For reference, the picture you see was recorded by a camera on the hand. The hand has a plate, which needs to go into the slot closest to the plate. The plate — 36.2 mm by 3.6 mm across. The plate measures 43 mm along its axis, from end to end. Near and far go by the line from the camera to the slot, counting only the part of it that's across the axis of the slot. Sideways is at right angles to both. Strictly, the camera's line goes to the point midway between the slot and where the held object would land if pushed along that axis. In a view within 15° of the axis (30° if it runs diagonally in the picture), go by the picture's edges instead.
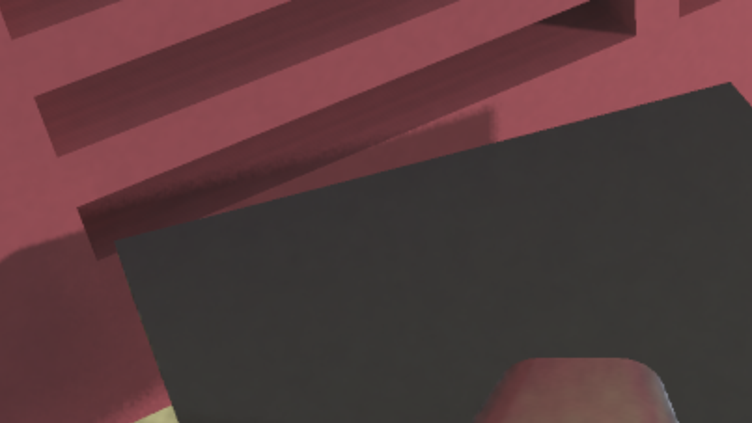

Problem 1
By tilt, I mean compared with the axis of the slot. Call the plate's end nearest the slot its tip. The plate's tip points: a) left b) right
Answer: b
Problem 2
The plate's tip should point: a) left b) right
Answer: a
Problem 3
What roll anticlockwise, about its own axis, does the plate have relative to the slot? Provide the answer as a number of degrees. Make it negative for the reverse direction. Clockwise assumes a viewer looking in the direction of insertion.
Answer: -2.2
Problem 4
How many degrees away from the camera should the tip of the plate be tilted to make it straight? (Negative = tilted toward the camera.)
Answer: -8.0°
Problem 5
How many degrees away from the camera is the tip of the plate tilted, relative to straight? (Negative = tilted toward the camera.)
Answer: 8.0°
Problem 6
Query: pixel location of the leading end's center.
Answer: (441, 181)
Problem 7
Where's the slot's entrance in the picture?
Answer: (379, 114)
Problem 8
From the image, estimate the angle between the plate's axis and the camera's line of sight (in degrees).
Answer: 37.2°
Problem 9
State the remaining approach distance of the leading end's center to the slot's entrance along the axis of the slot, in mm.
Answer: 7 mm
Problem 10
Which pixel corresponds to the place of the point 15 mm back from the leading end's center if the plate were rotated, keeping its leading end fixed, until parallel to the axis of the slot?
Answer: (585, 332)
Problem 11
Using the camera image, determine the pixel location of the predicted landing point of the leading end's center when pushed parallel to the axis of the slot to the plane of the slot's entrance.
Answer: (378, 114)
